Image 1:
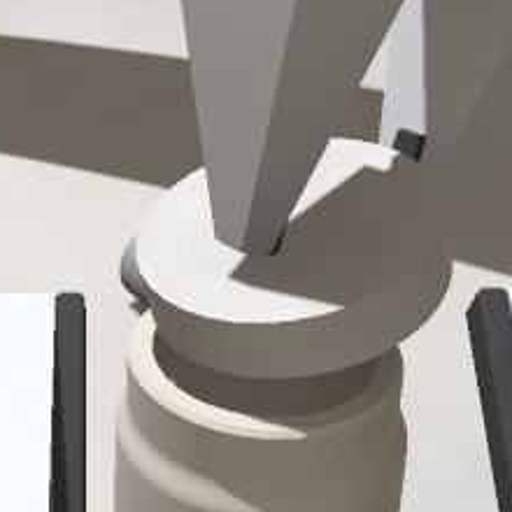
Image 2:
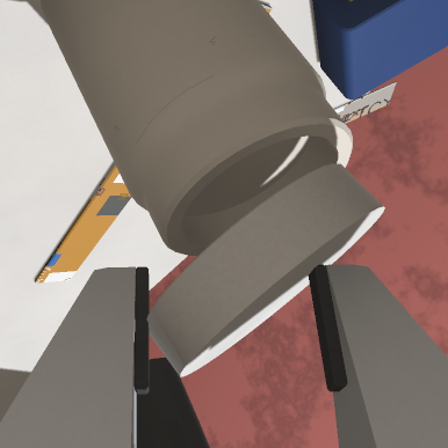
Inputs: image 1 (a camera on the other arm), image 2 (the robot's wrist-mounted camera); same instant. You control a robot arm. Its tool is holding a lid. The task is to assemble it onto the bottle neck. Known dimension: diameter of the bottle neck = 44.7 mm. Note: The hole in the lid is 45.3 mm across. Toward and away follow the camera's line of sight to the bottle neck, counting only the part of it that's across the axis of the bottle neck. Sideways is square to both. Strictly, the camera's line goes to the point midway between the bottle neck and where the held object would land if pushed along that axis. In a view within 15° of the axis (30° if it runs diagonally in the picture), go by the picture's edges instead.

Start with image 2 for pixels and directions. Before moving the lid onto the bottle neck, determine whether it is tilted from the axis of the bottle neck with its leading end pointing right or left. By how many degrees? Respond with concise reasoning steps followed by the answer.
Leading end at [245, 251]
10 mm back along its center line: [279, 290]
If it were straight, that would be at [270, 294]
The difference has a component of 9.2 px right
At about 5.25 px/mm, that's 9.2 / 5.25 = 1.8 mm
Its back end leans asin(1.8 / 10) = 10° that way, so its leading end points left
So: 10 degrees left
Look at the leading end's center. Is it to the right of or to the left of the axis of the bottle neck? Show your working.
Leading end at [245, 251], bottle neck at [260, 197]
Gap along the axis ≈ 9.6 mm
Pushed straight on, it lands at [223, 213]
Its miss has a component of 39.5 px left
Scale that way ≈ 4.83 px/mm
Offset = 39.5 / 4.83 = 8.2 mm
So: left
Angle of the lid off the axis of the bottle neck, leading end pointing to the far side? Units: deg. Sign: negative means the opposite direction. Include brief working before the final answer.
If it were straight, the lid would be seen about 69° from end-on
It's seen about 80° from end-on
Its back end leans 80 - 69 = 11° to the far side, so its leading end points to the near side
So: -11
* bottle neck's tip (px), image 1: [264, 346]
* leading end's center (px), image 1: [297, 275]
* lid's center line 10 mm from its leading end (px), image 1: [287, 226]
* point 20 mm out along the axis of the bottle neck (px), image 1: [271, 239]
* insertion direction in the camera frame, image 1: [-0.01, 0.91, 0.42]
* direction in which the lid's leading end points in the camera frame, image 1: [0.23, 0.85, 0.48]
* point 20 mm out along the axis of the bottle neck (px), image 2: [311, 278]
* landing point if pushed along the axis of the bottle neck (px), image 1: [294, 325]
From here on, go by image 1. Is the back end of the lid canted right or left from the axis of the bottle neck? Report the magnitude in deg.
13 degrees left
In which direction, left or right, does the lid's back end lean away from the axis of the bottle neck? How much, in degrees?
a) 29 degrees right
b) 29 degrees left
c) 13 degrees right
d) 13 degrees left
d
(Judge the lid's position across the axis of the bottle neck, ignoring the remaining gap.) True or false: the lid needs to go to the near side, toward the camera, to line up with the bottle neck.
True
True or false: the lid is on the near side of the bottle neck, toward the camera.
False
